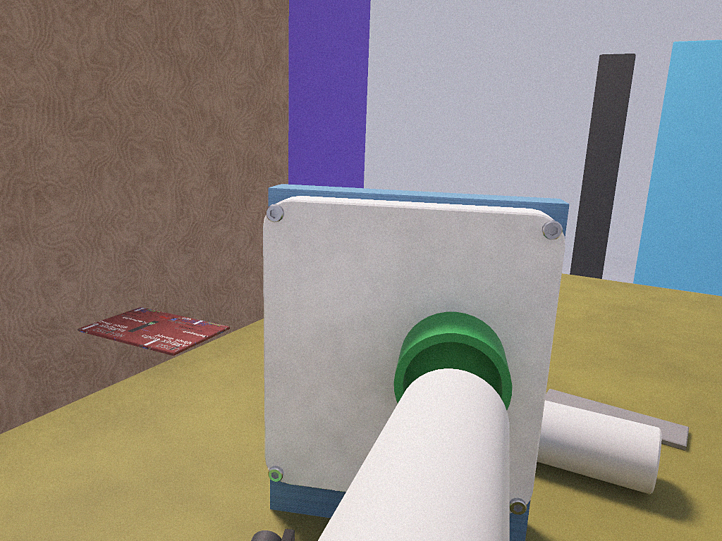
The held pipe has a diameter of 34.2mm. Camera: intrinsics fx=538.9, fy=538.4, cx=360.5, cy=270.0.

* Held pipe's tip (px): x=451, y=422
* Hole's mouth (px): x=451, y=388
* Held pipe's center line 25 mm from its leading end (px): x=442, y=458
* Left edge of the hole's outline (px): x=402, y=386
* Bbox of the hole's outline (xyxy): [403, 342, 502, 432]
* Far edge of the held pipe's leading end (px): x=451, y=475
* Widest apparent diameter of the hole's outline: 100 px
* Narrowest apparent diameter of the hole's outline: 90 px
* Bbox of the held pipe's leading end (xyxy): [397, 368, 509, 475]
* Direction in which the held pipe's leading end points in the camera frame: [0.26, -0.10, 0.96]
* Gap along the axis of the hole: 24 mm
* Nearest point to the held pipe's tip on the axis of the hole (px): x=451, y=422
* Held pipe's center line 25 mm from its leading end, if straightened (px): x=451, y=470
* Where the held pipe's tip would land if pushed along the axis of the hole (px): x=451, y=388
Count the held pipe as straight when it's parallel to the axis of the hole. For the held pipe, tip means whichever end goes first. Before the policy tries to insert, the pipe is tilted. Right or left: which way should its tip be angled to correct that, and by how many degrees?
Left, 6 degrees
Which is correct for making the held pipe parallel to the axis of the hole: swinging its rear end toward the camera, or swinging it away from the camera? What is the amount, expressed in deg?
8° away
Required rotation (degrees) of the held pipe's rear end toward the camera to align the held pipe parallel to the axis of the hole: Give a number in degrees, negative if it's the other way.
-8
